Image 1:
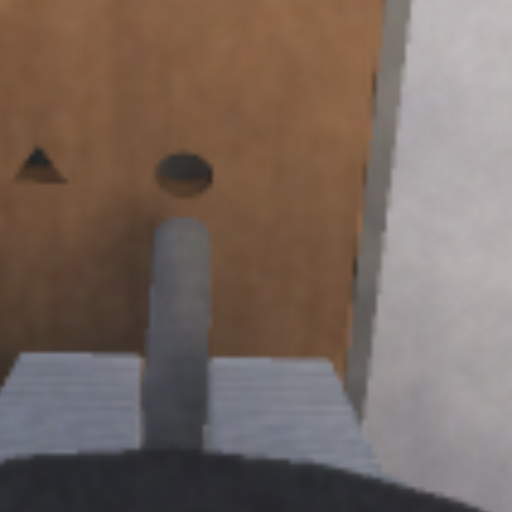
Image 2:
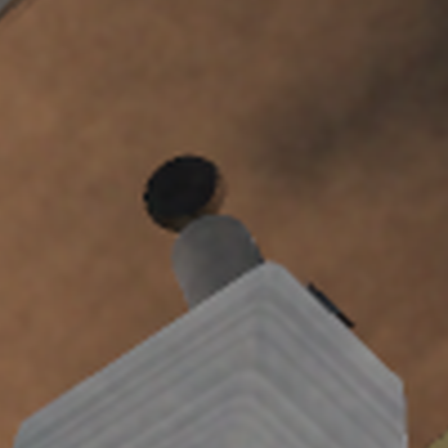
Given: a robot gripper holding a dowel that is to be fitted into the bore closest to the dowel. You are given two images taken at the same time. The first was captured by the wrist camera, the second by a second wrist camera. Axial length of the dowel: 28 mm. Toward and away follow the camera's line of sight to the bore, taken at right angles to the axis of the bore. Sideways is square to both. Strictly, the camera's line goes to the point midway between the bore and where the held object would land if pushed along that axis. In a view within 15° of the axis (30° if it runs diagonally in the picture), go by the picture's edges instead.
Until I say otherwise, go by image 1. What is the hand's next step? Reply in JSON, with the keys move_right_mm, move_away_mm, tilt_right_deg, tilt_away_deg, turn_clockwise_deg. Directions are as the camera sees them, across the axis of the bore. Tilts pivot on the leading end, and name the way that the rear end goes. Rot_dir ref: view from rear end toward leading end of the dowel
{"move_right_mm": -0.1, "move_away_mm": 0.0, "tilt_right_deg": 0, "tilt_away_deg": 0, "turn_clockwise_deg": 0}
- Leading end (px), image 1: [182, 238]
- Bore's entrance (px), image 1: [184, 175]
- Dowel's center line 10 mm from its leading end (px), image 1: [178, 334]
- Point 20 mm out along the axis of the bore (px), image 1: [174, 362]
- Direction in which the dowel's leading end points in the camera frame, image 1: [0.01, -0.59, 0.81]
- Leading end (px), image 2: [212, 253]
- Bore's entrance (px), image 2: [185, 193]
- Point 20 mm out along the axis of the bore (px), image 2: [276, 386]
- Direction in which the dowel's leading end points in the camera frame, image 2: [-0.26, -0.23, 0.94]
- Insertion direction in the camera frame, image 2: [-0.27, -0.24, 0.93]
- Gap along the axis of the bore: 7.3 mm
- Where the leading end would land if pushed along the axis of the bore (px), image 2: [184, 192]
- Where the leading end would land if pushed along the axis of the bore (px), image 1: [185, 175]
